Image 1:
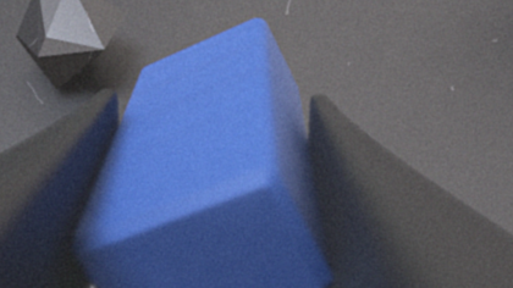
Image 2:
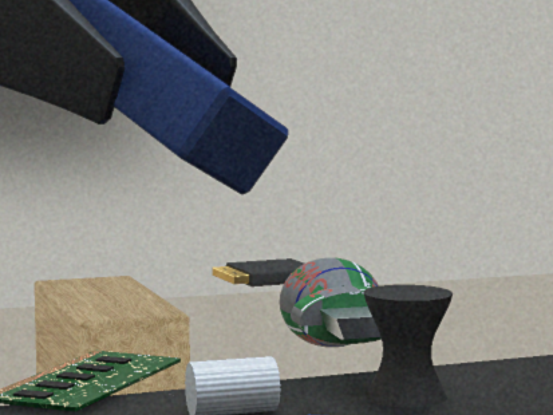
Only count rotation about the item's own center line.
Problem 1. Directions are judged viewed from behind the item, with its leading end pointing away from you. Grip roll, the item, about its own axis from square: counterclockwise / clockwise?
counterclockwise
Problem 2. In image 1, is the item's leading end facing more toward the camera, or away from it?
away
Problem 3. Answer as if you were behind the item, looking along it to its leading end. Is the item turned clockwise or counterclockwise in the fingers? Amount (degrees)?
counterclockwise, 26°
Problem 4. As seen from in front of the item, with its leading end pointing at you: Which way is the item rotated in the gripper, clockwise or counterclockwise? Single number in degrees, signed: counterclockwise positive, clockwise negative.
-26
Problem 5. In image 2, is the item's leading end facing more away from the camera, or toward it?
toward
